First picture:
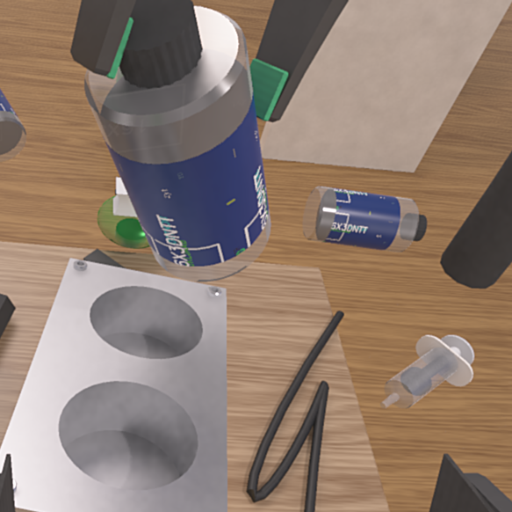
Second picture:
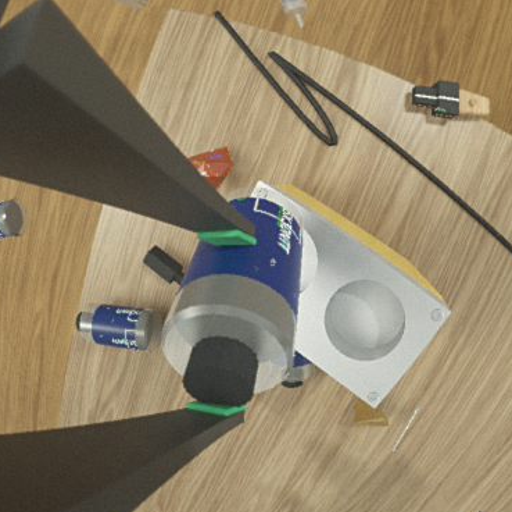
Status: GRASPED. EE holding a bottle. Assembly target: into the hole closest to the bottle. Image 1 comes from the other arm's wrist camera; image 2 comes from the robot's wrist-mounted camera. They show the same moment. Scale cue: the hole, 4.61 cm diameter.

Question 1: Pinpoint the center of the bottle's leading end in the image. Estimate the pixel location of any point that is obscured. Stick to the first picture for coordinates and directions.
[209, 233]
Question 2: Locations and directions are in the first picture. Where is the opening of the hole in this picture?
[146, 320]
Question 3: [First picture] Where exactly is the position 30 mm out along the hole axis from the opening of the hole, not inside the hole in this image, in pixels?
[160, 257]
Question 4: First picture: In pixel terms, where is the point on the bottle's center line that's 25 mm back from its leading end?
[197, 190]
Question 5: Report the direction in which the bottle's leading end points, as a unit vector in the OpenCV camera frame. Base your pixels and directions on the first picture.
[0.29, 0.47, 0.84]
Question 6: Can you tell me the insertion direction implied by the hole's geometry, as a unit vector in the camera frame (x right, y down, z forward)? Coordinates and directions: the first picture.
[-0.14, 0.78, 0.61]
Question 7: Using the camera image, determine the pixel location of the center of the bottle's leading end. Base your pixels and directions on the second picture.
[256, 227]
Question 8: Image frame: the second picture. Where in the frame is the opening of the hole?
[278, 259]
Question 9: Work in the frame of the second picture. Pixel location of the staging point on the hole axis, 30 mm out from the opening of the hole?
[260, 264]
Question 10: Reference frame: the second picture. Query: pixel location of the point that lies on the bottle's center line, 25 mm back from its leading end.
[249, 258]
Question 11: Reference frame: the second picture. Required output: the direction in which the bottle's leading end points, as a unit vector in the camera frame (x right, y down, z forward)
[0.18, -0.66, 0.72]
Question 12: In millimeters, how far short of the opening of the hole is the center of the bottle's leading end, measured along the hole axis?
39.2 mm
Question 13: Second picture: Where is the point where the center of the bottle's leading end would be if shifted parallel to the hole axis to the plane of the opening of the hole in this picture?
[280, 226]
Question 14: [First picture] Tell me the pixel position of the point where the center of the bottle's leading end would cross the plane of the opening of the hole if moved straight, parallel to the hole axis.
[187, 314]
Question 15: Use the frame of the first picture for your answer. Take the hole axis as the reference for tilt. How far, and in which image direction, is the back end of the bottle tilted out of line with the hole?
19° to the left
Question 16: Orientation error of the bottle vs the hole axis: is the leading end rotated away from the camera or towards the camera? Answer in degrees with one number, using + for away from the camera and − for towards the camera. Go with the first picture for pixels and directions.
28
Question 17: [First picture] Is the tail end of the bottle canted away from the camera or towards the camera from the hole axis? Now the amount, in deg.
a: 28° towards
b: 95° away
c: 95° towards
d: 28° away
a
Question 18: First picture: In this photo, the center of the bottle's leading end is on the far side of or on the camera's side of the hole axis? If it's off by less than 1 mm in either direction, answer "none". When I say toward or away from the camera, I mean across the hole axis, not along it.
far side
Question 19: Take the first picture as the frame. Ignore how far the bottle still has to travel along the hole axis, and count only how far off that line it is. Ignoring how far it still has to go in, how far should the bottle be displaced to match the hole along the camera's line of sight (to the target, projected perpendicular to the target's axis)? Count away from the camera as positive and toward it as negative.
-10.1 mm
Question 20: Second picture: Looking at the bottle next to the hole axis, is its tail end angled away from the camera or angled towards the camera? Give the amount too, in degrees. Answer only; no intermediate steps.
6° towards
